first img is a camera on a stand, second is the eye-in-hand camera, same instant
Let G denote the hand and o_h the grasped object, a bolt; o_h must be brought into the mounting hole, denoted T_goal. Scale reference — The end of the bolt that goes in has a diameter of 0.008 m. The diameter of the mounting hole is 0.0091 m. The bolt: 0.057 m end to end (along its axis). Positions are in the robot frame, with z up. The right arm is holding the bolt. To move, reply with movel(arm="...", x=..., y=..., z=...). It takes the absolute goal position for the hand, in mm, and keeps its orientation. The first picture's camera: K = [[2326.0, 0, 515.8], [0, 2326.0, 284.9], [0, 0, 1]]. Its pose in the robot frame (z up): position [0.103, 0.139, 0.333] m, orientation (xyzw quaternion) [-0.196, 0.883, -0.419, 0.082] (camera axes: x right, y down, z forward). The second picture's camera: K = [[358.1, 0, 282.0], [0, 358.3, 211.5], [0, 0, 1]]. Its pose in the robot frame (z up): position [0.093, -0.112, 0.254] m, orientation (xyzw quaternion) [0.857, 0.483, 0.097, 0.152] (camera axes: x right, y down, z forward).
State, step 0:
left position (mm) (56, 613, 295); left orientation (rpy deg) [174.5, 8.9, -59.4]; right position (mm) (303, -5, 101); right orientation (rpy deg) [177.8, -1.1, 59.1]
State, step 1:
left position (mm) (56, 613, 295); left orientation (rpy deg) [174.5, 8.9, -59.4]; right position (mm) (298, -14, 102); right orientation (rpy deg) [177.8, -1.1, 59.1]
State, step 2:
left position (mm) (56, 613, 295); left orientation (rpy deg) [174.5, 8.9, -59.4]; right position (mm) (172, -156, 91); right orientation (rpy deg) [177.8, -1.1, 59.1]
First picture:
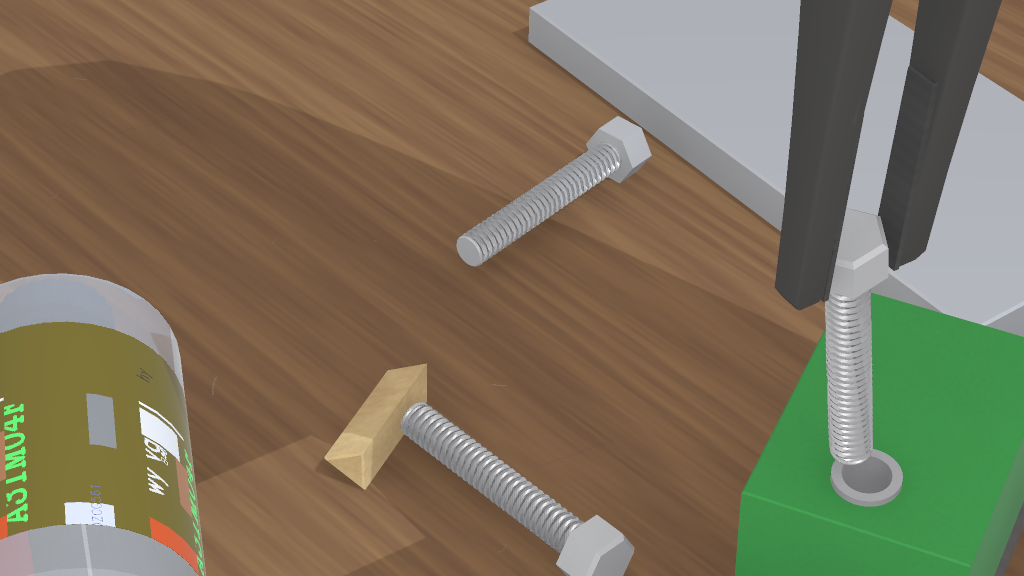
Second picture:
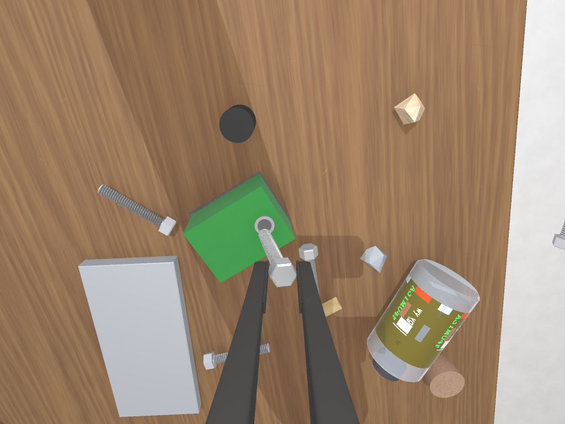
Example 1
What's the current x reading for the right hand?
172
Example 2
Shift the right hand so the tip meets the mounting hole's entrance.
movel(arm="right", x=168, y=-153, z=89)
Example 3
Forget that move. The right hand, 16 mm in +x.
movel(arm="right", x=188, y=-156, z=91)
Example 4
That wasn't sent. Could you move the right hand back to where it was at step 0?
movel(arm="right", x=303, y=-5, z=101)
